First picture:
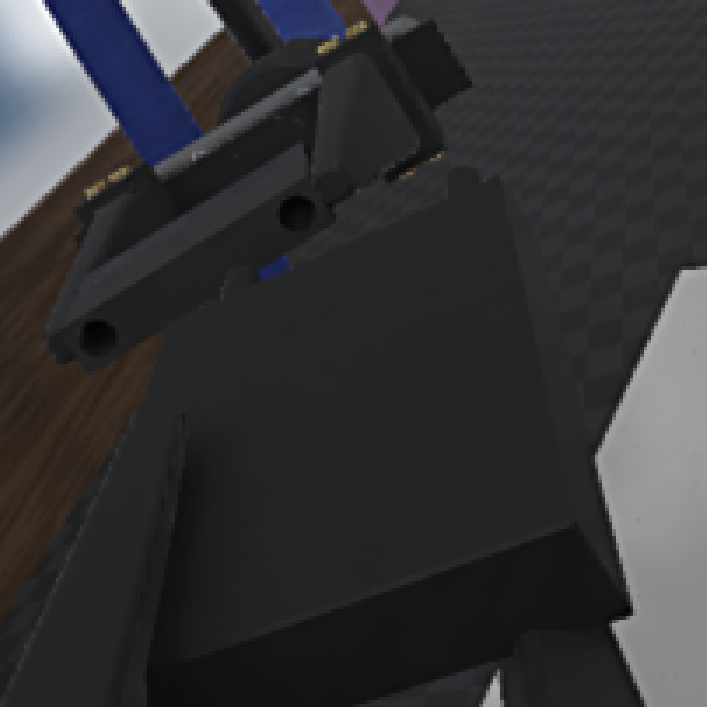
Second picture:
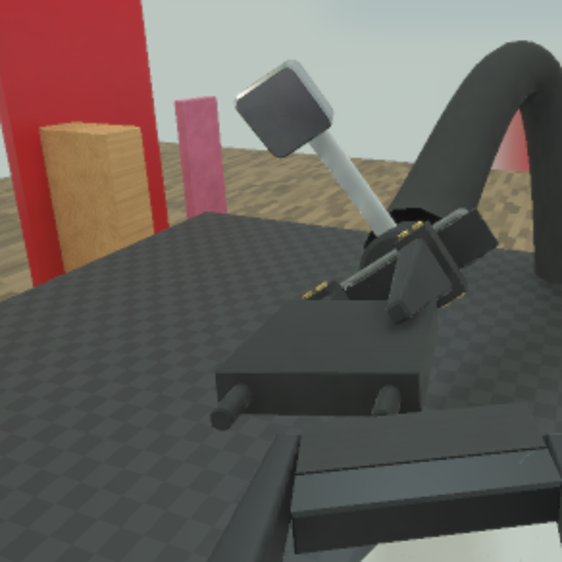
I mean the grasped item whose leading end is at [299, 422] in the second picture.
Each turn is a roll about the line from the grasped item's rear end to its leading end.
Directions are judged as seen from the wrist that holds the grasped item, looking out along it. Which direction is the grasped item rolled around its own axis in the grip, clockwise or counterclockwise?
counterclockwise

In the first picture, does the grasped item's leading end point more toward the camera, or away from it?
away
